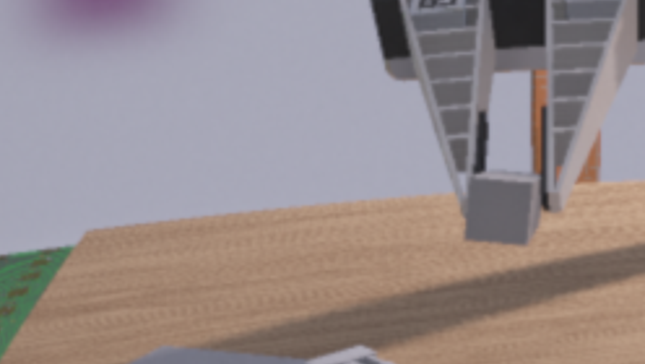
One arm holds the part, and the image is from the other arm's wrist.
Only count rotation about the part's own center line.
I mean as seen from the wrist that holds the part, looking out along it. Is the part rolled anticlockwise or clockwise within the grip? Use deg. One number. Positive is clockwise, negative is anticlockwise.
-9

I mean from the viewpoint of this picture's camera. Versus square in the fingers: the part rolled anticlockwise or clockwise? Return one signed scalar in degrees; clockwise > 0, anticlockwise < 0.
+9
